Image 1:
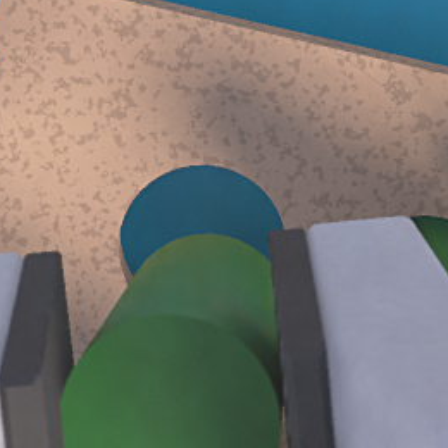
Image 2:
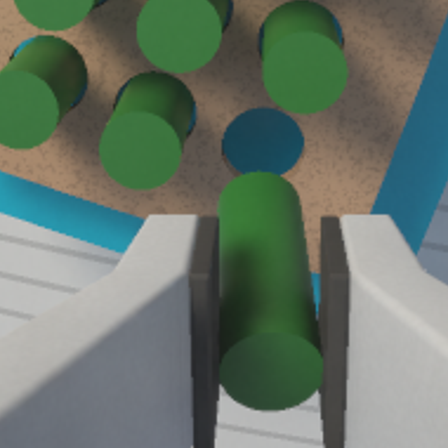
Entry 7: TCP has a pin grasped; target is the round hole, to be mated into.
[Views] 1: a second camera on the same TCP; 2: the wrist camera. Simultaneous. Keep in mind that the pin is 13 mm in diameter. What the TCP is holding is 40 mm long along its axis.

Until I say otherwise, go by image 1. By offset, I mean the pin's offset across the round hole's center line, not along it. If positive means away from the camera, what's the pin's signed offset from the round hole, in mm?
-1.6 mm

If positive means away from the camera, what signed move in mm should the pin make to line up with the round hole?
+1.6 mm

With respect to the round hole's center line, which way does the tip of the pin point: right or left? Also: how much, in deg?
3° right

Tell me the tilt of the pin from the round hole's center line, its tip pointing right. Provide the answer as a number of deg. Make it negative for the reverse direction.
+3

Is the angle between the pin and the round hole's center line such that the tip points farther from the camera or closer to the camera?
farther

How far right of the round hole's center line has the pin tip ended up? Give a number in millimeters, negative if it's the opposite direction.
+0.3
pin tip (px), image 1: (207, 317)
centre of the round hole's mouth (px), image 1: (202, 246)
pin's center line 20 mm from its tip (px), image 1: (190, 365)
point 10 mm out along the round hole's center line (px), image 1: (202, 280)
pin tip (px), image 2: (259, 207)
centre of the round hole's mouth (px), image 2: (263, 147)
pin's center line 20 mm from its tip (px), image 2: (264, 282)
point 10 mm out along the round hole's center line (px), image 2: (262, 166)
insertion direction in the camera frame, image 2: [0.00, -0.24, 0.97]
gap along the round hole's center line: 25.0 mm
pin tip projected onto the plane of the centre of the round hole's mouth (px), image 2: (260, 156)
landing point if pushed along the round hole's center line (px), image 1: (205, 228)

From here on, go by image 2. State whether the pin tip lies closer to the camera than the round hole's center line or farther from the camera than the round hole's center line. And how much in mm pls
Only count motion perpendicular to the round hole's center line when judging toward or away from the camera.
1.6 mm farther

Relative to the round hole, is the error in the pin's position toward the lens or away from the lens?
Away from the lens
